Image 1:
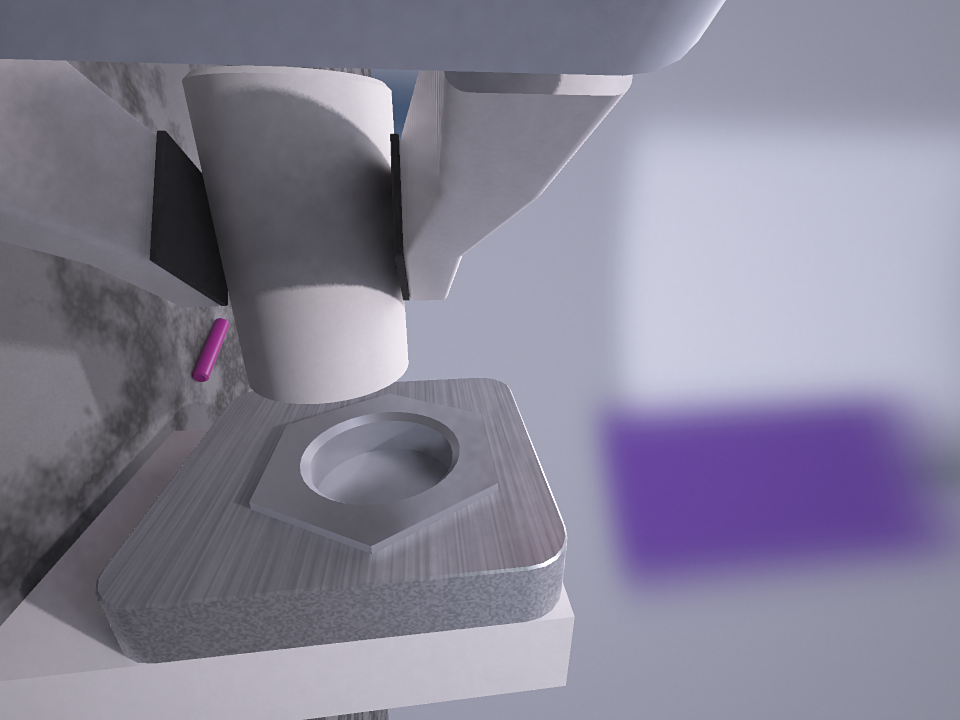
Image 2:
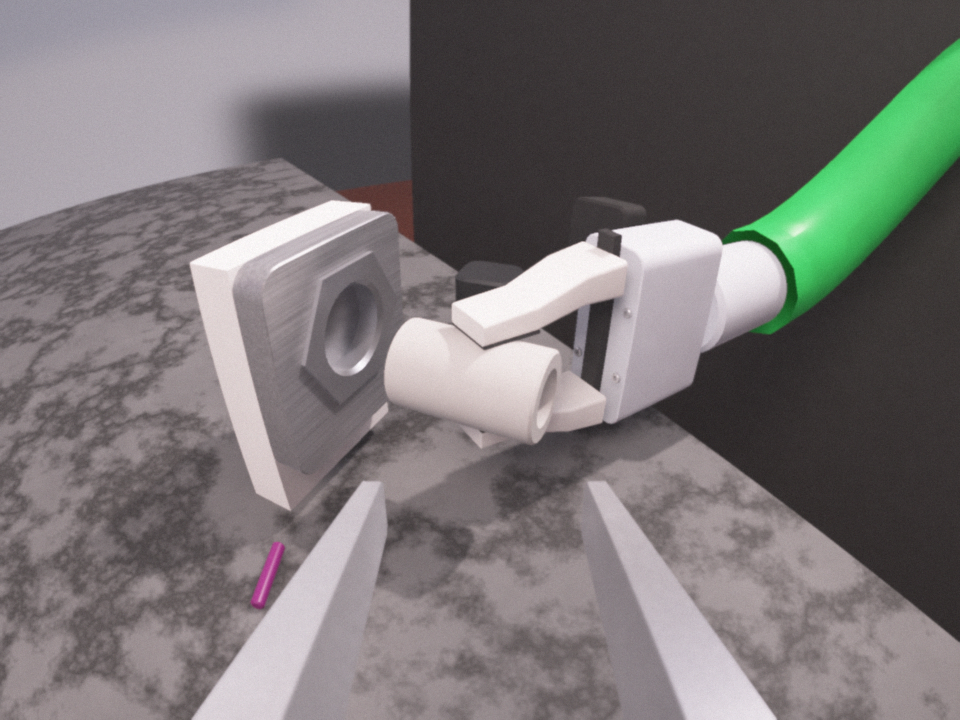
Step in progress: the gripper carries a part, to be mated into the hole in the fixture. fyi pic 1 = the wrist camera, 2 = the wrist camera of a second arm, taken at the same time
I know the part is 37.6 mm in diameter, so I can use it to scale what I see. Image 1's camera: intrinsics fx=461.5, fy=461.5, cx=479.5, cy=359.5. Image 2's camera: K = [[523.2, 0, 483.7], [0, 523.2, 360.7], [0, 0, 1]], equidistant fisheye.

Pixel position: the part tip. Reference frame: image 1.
(331, 366)

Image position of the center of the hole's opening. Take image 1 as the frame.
(382, 451)

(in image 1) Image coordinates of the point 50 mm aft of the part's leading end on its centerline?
(301, 143)

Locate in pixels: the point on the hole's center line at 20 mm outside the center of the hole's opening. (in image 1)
(376, 386)

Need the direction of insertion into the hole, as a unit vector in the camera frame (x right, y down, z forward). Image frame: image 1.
[-0.01, 0.91, 0.40]

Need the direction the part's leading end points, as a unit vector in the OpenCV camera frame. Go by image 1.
[-0.01, 0.91, 0.40]

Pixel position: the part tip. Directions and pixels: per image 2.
(409, 361)

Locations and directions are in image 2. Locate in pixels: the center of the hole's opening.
(355, 328)

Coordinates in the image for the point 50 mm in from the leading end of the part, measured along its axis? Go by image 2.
(520, 391)

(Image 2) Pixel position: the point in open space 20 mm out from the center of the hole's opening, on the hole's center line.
(394, 337)

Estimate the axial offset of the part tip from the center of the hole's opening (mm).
26.2 mm

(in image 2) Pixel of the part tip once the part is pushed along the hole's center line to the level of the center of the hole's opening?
(358, 348)

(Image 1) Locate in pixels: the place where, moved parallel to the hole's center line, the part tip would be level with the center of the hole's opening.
(343, 454)

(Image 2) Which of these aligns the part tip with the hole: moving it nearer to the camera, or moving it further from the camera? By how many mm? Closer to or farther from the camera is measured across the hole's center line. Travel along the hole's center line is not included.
Nearer, 6.3 mm
